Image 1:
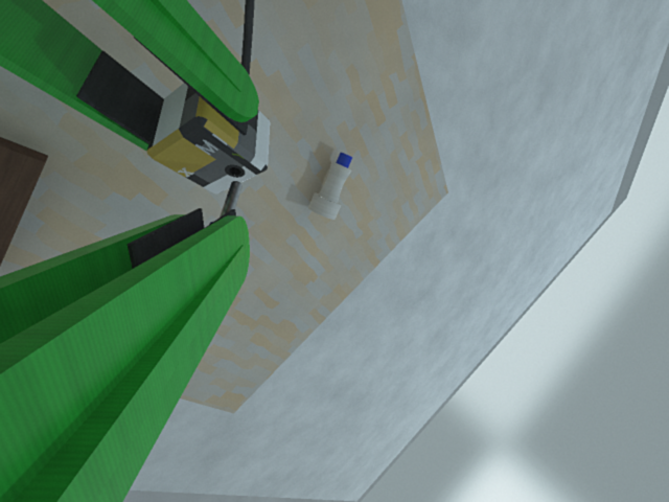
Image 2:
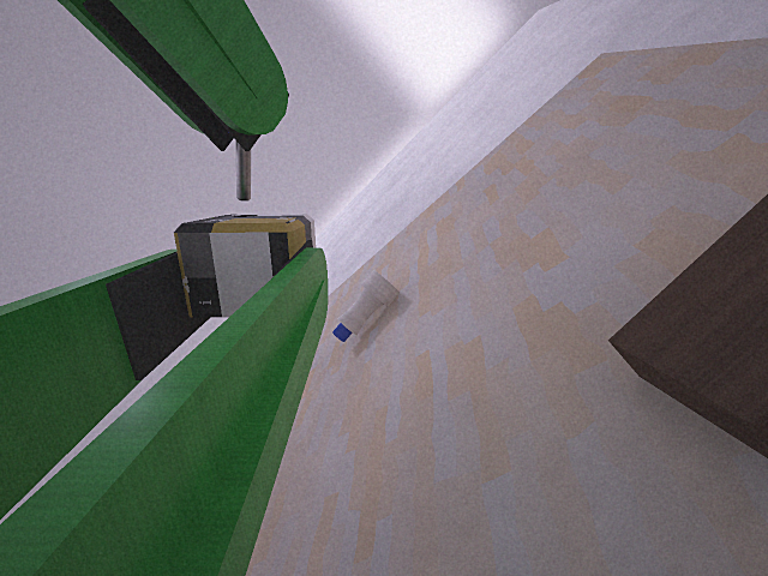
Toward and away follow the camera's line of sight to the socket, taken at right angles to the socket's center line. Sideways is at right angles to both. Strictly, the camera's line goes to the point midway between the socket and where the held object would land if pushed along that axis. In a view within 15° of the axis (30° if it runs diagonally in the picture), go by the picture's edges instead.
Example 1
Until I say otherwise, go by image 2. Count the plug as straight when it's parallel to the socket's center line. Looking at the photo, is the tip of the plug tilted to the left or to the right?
To the left.
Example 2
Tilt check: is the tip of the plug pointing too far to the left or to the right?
left
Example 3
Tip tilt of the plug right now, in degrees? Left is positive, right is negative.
+6°
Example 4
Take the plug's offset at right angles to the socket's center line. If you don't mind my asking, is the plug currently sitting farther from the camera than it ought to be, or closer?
farther
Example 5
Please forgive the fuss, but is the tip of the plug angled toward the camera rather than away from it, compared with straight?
No
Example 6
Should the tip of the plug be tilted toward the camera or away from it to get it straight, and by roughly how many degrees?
Toward the camera, 9°
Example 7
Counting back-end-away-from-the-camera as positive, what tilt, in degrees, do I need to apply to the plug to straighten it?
9 degrees
